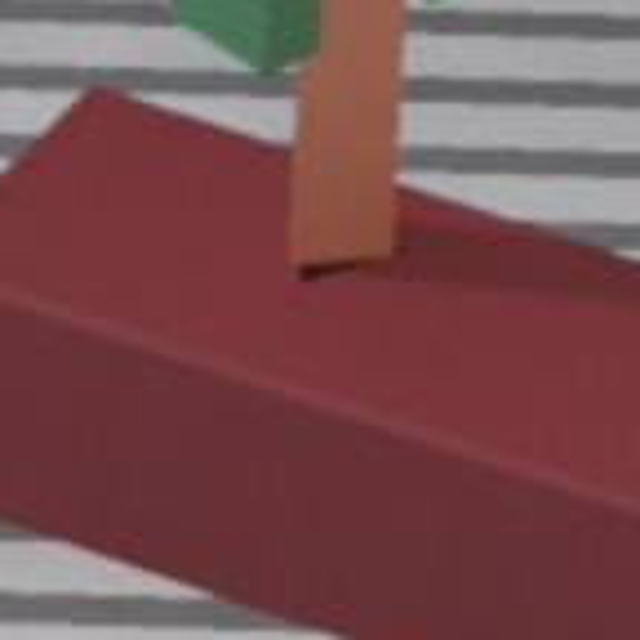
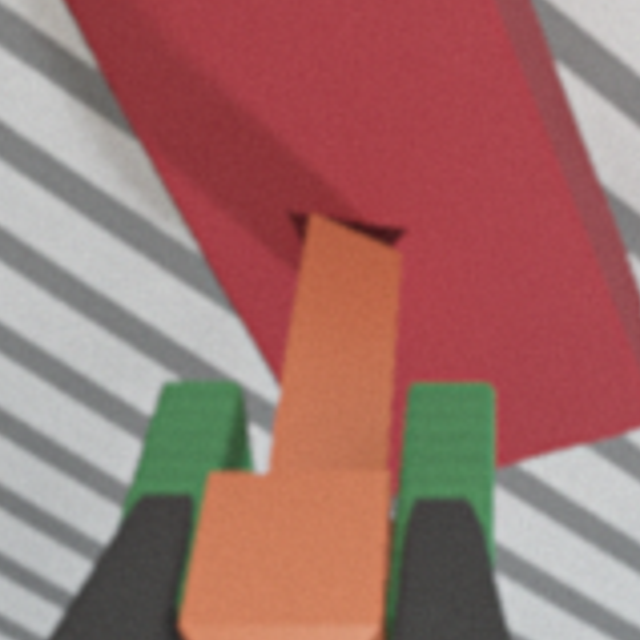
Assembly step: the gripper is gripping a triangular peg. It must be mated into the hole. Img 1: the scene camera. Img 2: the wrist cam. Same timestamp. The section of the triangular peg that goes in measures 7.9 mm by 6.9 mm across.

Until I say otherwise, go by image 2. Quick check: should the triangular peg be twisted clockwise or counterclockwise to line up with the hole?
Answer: counterclockwise
